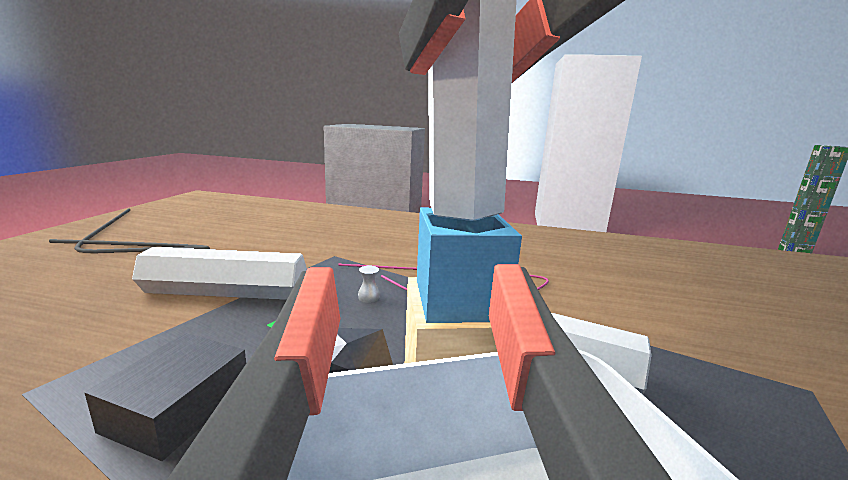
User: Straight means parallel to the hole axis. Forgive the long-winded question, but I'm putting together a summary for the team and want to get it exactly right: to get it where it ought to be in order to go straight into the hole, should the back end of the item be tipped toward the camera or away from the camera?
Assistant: Away
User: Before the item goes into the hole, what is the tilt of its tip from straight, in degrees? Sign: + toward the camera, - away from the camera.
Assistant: -3.1°
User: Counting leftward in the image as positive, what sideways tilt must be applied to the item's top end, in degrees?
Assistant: -3.3°
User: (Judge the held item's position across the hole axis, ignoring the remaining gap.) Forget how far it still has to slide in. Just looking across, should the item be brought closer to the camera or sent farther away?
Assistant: closer
